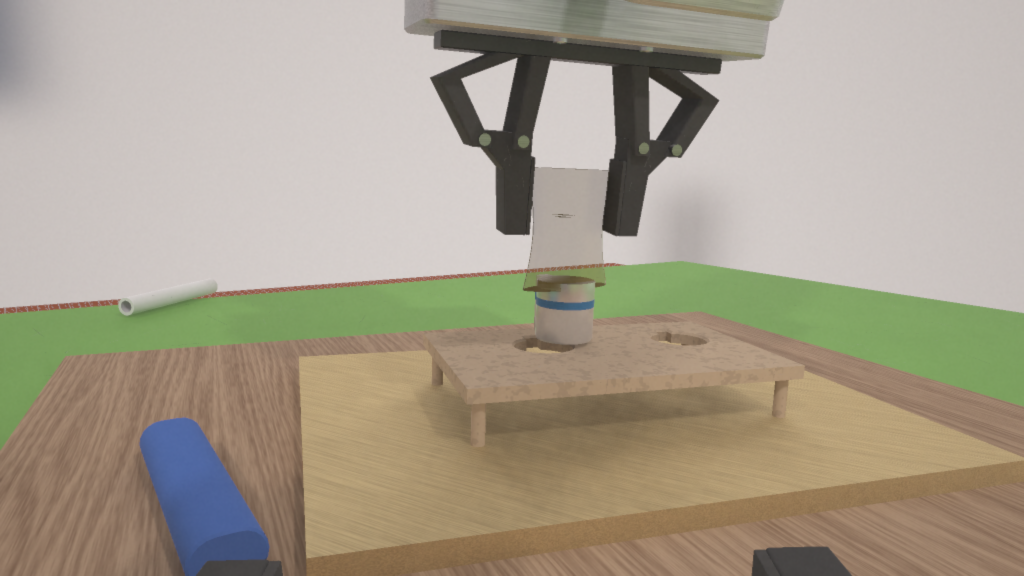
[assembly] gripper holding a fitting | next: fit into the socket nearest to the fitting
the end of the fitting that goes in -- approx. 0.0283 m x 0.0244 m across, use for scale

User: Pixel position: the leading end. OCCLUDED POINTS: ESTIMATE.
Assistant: (563, 337)
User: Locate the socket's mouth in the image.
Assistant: (543, 344)
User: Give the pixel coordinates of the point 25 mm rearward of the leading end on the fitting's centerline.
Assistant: (566, 279)
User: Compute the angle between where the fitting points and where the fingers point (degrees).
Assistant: 6
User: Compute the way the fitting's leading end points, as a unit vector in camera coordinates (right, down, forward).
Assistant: [-0.03, 0.99, 0.16]
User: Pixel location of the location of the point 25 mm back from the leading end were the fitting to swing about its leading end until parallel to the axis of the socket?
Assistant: (565, 279)
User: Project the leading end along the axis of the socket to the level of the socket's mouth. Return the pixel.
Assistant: (563, 343)
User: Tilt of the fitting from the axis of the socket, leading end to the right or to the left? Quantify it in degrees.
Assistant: 0 deg
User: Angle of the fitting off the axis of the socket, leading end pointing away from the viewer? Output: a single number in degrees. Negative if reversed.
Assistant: 0
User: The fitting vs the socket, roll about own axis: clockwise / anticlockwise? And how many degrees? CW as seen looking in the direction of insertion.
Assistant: 20 deg anticlockwise
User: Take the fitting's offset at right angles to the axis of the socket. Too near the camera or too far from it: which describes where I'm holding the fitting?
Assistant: Too far from it.
